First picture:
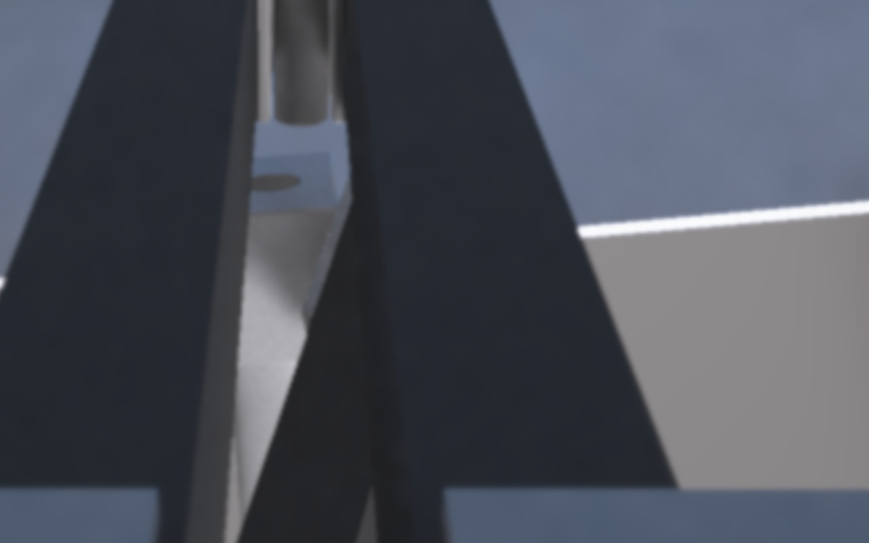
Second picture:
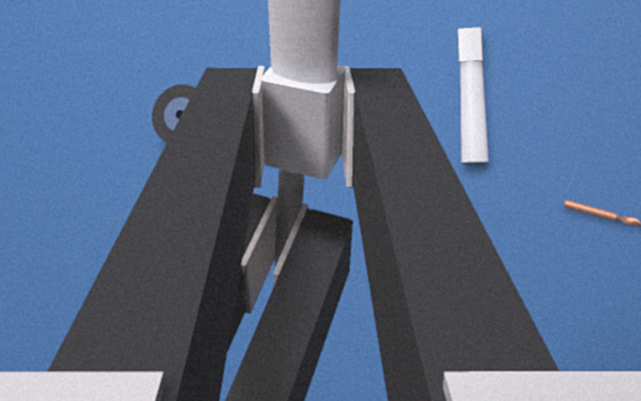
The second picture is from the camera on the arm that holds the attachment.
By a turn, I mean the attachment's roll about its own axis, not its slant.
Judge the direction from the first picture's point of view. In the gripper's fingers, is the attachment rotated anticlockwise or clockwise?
Anticlockwise
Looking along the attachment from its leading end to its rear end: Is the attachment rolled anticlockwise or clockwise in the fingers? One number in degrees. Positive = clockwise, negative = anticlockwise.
-21.3
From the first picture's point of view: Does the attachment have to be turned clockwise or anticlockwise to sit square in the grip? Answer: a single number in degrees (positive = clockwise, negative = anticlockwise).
21.3
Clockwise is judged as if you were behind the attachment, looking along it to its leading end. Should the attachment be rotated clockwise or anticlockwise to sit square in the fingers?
Anticlockwise
